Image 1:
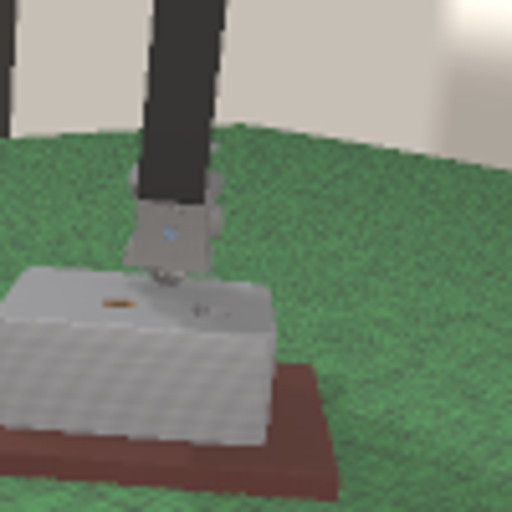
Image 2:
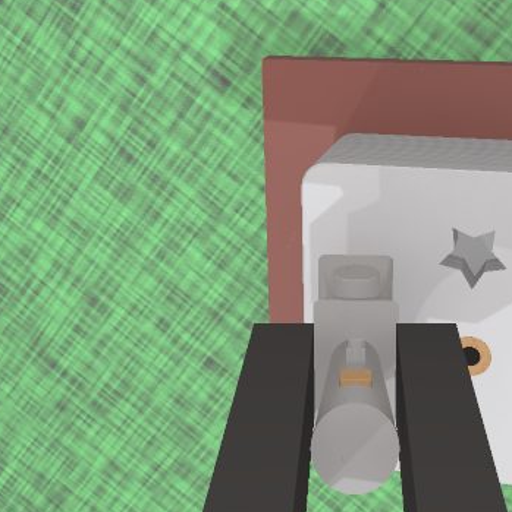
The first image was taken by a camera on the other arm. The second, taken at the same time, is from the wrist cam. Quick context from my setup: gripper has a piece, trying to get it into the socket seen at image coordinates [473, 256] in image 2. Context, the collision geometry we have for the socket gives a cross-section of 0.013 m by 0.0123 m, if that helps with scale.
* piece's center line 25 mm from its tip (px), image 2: (355, 354)
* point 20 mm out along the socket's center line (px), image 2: (463, 297)
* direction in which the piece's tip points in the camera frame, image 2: [0.00, -0.23, 0.97]

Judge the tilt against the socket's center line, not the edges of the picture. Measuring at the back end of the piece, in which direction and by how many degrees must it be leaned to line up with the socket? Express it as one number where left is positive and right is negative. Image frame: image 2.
+11°

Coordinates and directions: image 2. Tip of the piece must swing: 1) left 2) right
2
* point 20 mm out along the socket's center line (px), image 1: (211, 229)
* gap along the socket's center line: 0.7 mm
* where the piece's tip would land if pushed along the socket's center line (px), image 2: (355, 297)
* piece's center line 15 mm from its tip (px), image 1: (171, 229)
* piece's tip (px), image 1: (166, 282)

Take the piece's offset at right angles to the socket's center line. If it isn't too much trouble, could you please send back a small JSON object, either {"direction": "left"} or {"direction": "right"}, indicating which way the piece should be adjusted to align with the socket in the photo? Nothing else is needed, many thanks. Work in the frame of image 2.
{"direction": "right"}

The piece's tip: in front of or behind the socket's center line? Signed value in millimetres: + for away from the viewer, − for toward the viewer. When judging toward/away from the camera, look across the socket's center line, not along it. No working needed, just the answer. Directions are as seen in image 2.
17.4

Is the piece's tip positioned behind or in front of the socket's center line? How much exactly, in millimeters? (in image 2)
17.4 mm behind
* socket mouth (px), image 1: (205, 310)
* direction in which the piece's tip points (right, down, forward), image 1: [-0.10, 0.85, 0.52]

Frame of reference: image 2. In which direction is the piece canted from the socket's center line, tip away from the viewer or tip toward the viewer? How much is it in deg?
6 degrees away

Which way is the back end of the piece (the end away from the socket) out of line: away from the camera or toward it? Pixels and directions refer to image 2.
Toward it
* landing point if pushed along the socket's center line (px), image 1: (165, 285)
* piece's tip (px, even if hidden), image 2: (355, 299)

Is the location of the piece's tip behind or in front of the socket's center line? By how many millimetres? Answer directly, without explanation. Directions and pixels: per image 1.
22.9 mm behind

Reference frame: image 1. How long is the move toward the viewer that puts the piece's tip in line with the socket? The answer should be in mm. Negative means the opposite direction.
22.9
